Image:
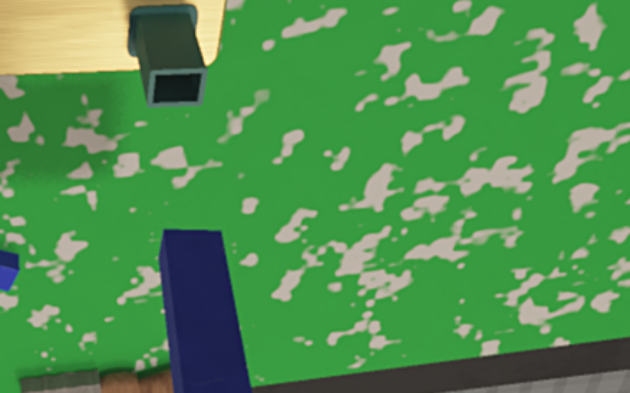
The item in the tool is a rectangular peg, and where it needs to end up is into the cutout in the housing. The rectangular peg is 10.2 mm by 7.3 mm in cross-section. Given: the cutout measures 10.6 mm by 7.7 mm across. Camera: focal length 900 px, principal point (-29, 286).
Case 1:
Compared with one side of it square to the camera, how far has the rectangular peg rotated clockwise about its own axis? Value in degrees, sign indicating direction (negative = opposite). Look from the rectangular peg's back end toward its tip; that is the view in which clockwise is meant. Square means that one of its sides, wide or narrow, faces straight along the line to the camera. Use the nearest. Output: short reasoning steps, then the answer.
Across its tip, its midline runs from (160, 243) to (217, 245)
Square to the camera, that would run from (160, 248) to (218, 240)
So it's rolled about 14° clockwise
=> +14
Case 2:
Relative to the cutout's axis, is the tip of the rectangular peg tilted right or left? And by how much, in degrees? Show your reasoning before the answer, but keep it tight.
Tip at (189, 244)
30 mm back along its center line: (208, 375)
If it were straight, that would be at (218, 374)
The difference has a component of 9.8 px left
At about 6.52 px/mm, that's 9.8 / 6.52 = 1.5 mm
Its back end leans asin(1.5 / 30) = 3° that way, so its tip points right
=> right, 3°
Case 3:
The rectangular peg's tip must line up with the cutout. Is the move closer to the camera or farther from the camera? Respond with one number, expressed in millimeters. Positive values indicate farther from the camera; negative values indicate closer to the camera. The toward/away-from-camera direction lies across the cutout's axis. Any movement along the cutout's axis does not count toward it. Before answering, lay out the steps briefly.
Tip at (189, 244), cutout at (176, 88)
Gap along the axis ≈ 60.2 mm
Pushed straight in, it lands at (148, 63)
Its miss has a component of 31.4 px closer to the camera
Scale that way ≈ 3.65 px/mm
Offset = 31.4 / 3.65 = 8.6 mm
=> +8.6
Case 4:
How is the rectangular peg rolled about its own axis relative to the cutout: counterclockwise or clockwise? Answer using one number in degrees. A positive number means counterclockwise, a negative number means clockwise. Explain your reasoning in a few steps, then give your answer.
Across its tip, its midline runs from (160, 243) to (217, 245)
Matched to the cutout, that would run from (160, 244) to (218, 244)
So it's rolled about 2° clockwise
=> -2
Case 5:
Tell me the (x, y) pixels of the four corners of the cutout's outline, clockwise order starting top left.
(155, 74), (202, 73), (197, 101), (152, 103)
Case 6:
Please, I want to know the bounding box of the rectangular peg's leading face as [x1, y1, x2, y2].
[158, 228, 221, 259]
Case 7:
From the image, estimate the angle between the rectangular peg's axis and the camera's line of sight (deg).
44°
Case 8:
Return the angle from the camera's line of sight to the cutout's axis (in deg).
35°
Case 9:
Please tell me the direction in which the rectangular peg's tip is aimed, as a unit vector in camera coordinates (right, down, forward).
[0.06, -0.72, 0.69]
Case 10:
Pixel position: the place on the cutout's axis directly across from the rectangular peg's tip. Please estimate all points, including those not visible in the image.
(224, 270)
